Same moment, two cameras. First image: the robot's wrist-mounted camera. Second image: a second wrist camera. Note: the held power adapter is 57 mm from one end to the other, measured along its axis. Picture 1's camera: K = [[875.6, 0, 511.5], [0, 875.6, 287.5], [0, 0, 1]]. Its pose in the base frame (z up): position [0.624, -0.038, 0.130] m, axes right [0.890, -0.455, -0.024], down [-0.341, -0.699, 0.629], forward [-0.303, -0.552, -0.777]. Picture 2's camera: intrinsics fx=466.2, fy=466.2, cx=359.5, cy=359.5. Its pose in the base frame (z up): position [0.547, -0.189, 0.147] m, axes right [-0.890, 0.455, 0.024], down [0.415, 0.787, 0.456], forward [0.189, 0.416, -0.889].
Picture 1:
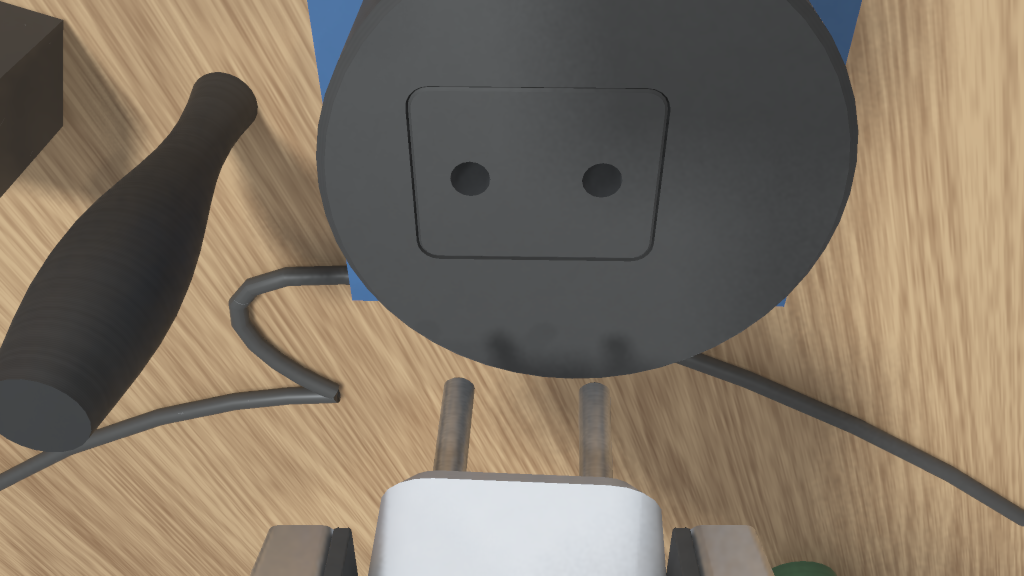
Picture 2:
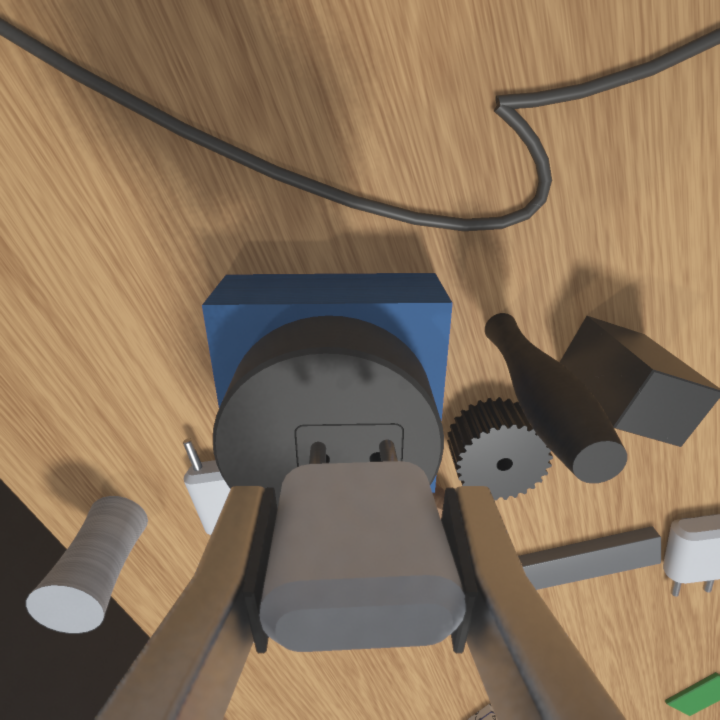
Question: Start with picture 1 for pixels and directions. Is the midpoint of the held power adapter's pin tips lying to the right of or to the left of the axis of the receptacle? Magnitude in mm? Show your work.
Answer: Tip at (526, 387), receptacle at (536, 179)
Gap along the axis ≈ 20.7 mm
Pushed straight in, it lands at (528, 294)
Its miss has a component of 6.8 px to the left
Scale that way ≈ 6.59 px/mm
Offset = 6.8 / 6.59 = 1.0 mm
Answer: 1.0 mm left
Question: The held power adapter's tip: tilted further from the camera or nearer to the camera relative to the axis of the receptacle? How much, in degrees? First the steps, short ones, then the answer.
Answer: If it were straight, the held power adapter would be seen about 45° from end-on
It's seen about 52° from end-on
Its back end leans 52 - 45 = 7° further from the camera, so its tip points nearer to the camera
Answer: 7° nearer
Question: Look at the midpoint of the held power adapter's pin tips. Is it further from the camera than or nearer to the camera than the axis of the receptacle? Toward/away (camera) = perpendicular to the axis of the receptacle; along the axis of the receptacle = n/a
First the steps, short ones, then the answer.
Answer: Picture 1: tip at (526, 387), receptacle at (536, 179)
Picture 2: tip at (352, 446), receptacle at (349, 459)
Let g be the gap along the axis, d the offset away from picture 1's camera, and s the offset to the right in picture 1
s ≈ -1.0 mm
In picture 1 it looks 29.0 mm out along the axis: 0.53 g + 0.85 d + 0.01 s = 29.0
In picture 2 it looks -3.4 mm out along the axis: 0.63 g - 0.78 d + 0.01 s = -3.4
Solving: g = 20.8 mm, d = 21.2 mm
Answer: Further
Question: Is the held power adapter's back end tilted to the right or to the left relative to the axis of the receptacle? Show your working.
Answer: Tip at (526, 387)
20 mm back along its center line: (520, 514)
If it were straight, that would be at (525, 503)
The difference has a component of 4.5 px to the left
At about 8.06 px/mm, that's 4.5 / 8.06 = 0.6 mm
Its back end leans asin(0.6 / 20) = 2° that way, so its tip points to the right
Answer: Left
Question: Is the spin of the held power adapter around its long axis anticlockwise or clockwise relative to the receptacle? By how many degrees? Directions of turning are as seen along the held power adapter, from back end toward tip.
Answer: 0°
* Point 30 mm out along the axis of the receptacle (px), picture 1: (535, 316)
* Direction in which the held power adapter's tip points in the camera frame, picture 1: [0.05, -0.72, 0.70]
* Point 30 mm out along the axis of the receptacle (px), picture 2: (350, 527)
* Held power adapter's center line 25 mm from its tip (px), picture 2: (356, 503)
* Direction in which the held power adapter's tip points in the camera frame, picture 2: [-0.05, -0.35, 0.94]
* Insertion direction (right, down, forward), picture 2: [-0.02, -0.46, 0.89]
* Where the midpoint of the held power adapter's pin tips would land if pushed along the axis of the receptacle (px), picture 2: (351, 406)
